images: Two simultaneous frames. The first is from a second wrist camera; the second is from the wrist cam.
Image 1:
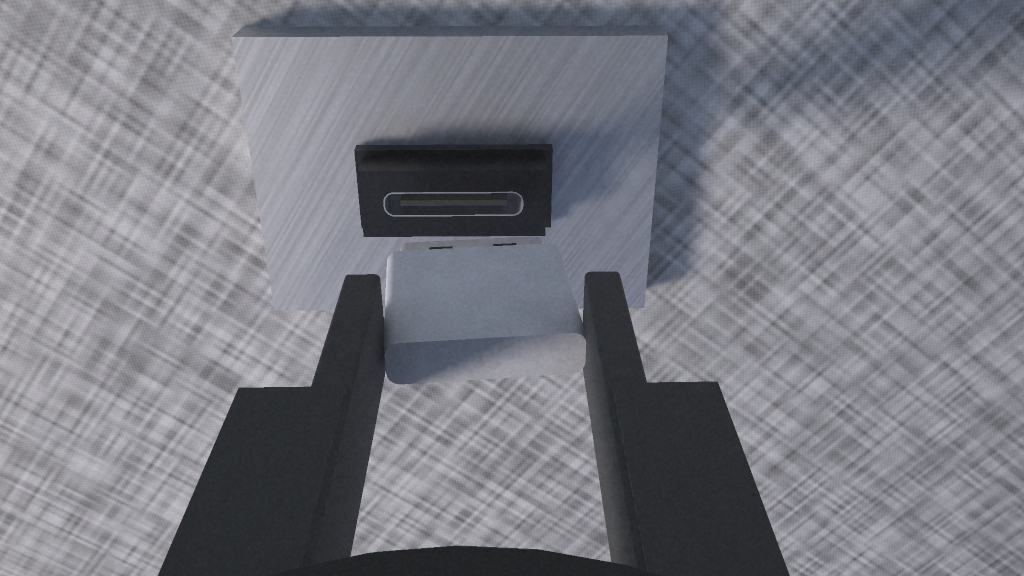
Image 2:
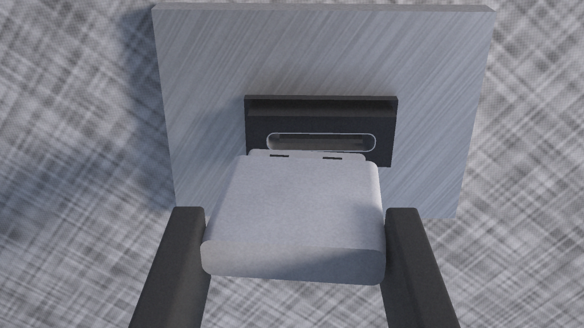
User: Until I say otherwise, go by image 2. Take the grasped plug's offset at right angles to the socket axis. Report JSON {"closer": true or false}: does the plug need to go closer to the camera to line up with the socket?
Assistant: {"closer": false}
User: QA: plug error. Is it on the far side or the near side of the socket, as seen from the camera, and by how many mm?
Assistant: Near side, 4.2 mm
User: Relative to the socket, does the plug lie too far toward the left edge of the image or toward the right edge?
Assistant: It lies too far toward the left edge.
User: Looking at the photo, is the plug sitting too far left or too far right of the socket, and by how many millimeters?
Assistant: Too far left, 4.9 mm
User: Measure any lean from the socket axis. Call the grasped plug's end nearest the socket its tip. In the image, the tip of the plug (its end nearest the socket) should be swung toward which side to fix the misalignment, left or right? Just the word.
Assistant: left
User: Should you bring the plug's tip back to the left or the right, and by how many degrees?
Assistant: The left, 5°
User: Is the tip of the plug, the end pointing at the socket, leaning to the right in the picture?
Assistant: Yes
